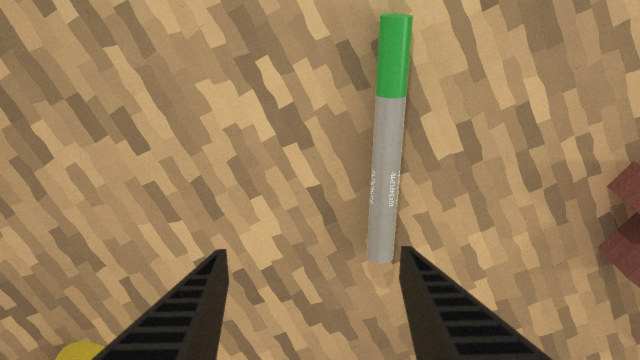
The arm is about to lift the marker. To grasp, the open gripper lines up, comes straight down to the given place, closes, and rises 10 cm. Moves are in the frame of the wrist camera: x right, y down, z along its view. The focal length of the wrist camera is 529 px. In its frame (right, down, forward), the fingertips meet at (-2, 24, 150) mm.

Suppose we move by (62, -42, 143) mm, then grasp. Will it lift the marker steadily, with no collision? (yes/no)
no

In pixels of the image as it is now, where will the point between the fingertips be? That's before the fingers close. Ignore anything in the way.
(428, 147)

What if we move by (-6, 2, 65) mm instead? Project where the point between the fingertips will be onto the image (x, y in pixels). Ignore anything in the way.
(301, 243)

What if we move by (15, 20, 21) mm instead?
(360, 314)

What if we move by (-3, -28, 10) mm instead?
(305, 168)
